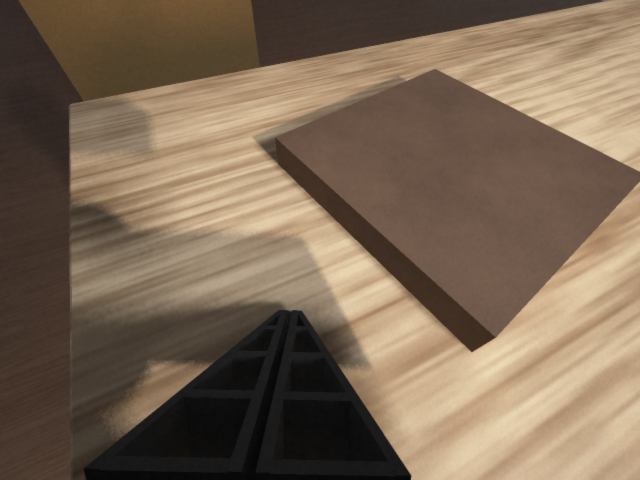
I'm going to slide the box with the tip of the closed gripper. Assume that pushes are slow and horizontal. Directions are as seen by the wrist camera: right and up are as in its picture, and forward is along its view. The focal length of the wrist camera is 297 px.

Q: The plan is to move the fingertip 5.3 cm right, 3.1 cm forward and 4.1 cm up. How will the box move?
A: It slides along with almost no turn.
